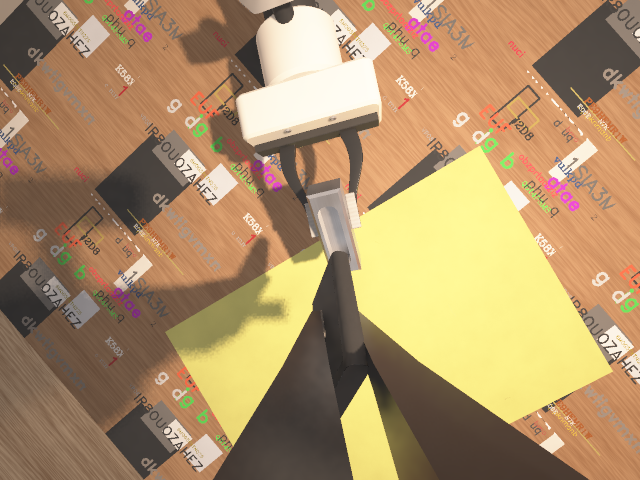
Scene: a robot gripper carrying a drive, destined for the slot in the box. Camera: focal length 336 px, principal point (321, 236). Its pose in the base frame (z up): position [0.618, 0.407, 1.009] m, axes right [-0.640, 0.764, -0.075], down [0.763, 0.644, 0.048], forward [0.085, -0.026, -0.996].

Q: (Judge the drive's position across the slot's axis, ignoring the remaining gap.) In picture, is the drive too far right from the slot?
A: No

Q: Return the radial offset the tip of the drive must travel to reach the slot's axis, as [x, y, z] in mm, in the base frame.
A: [-2.0, 1.4, 0.3]

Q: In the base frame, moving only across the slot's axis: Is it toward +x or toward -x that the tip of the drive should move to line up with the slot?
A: -x

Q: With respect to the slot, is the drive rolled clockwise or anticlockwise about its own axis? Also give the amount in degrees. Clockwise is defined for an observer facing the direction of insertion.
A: clockwise, 32 degrees

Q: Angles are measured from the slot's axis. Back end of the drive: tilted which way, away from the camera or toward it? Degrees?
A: Away from the camera, 5°

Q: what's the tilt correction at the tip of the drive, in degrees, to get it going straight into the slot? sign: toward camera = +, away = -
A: -5°

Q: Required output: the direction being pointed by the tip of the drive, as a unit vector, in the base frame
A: [-0.33, -0.43, -0.84]

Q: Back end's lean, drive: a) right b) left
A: a

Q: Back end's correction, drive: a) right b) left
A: b

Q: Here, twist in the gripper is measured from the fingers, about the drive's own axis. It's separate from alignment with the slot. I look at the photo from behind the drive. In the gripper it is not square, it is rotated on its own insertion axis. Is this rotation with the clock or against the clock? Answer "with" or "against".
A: with

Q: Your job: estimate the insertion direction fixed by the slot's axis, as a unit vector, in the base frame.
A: [-0.34, -0.30, -0.89]

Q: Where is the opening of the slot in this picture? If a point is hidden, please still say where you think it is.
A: (334, 238)

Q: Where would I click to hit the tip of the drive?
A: (329, 281)

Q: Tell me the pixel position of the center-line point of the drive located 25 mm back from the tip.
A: (332, 312)

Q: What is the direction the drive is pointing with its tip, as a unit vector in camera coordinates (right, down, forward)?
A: [-0.06, -0.57, 0.82]

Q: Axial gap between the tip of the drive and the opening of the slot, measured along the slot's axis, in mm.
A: 51.3 mm

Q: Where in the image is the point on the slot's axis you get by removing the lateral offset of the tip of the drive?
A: (333, 280)

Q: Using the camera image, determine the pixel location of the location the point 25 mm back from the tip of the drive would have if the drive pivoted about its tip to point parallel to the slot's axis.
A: (327, 309)

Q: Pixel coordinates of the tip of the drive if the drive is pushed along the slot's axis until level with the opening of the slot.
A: (331, 239)
